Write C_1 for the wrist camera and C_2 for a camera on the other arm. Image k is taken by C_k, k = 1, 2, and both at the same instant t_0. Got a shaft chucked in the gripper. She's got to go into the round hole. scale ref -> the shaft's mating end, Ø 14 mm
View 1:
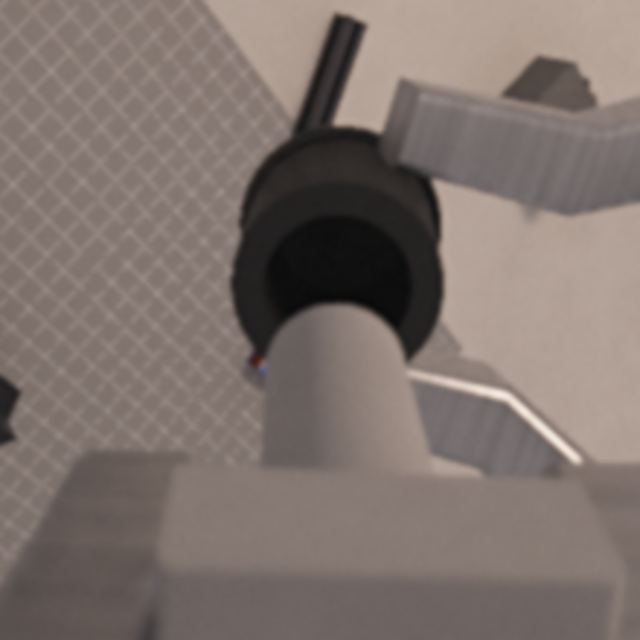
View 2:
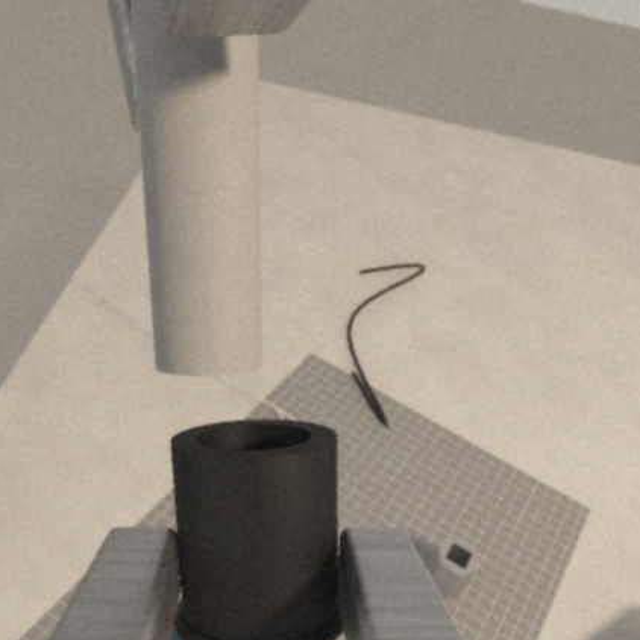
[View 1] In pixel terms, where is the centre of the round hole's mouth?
(338, 287)
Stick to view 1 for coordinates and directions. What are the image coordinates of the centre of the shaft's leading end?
(335, 371)
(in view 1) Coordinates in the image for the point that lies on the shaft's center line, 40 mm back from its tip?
(357, 574)
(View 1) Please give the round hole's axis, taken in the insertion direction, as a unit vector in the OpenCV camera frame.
[-0.02, -0.31, 0.95]
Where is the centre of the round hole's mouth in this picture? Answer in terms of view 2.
(254, 436)
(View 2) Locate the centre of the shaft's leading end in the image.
(209, 366)
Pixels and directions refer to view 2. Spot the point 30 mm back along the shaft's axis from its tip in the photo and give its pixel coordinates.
(199, 112)
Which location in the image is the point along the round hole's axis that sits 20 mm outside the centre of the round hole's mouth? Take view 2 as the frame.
(248, 287)
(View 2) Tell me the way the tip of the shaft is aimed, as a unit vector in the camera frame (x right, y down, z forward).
[0.00, 0.95, 0.31]
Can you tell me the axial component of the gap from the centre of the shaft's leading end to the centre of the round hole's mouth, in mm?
10.1 mm
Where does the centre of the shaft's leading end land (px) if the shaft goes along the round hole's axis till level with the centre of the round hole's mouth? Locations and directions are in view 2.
(213, 440)
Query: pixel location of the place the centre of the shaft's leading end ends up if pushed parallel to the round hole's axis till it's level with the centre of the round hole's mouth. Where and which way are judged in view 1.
(336, 338)
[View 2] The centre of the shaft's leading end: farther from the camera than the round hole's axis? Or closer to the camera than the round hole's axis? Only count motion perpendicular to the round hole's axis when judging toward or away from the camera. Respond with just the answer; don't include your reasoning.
Closer
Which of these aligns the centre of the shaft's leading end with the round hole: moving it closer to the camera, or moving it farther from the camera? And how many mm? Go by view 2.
Farther, 1.2 mm
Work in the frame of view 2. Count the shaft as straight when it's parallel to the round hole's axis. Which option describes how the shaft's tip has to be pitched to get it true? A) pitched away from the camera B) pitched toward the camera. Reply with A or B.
B
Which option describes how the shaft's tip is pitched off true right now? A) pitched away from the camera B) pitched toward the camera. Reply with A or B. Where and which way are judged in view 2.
A
